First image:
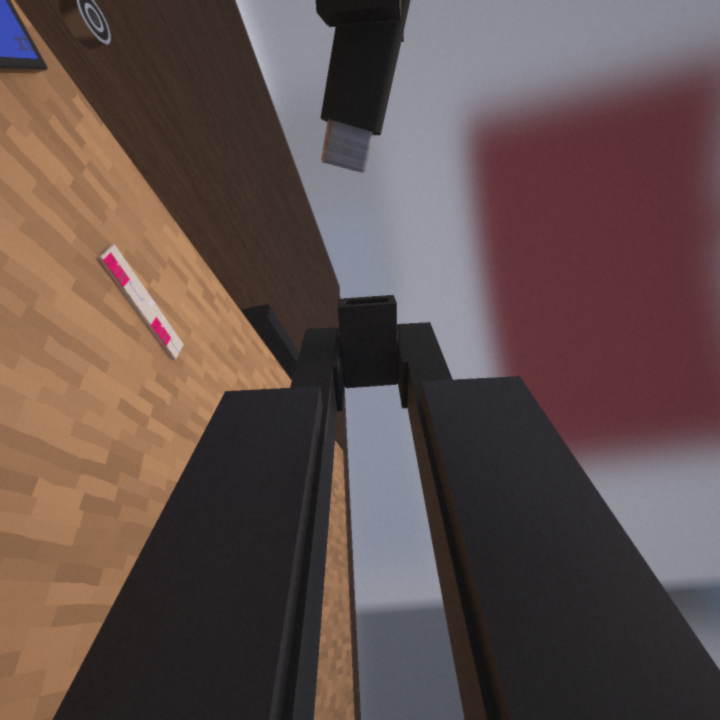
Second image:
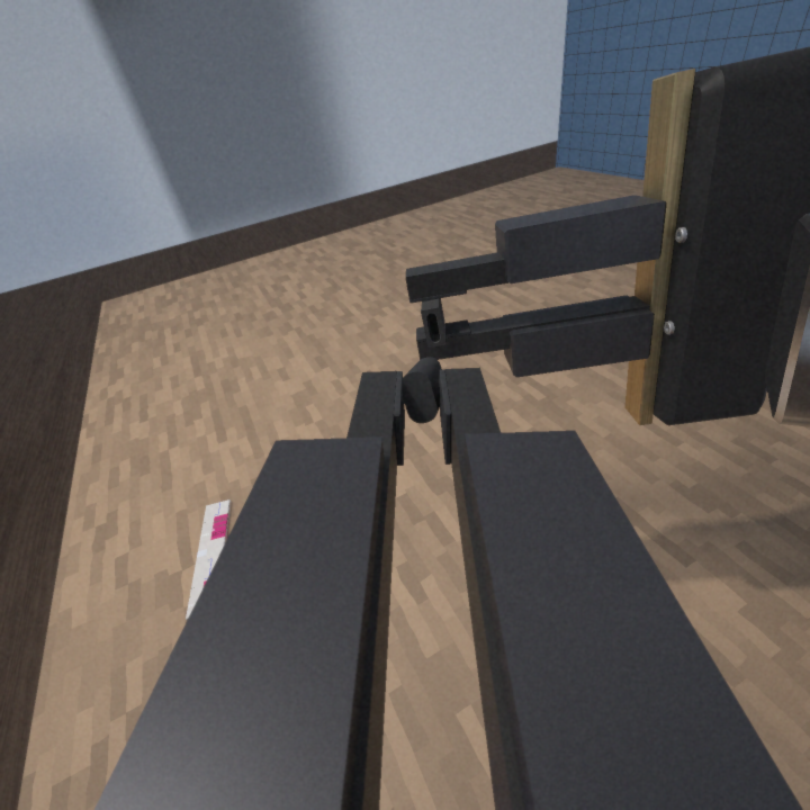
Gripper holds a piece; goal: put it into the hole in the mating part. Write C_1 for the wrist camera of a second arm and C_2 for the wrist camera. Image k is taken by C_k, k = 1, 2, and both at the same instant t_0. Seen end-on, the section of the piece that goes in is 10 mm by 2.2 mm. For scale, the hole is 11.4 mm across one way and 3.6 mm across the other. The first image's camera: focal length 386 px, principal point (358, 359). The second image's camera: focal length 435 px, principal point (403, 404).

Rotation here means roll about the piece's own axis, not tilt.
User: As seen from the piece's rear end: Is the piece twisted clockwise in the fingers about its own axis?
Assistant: no

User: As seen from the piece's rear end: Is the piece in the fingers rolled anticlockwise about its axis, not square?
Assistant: yes

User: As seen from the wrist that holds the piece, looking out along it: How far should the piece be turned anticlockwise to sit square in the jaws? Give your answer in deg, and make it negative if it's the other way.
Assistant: -13
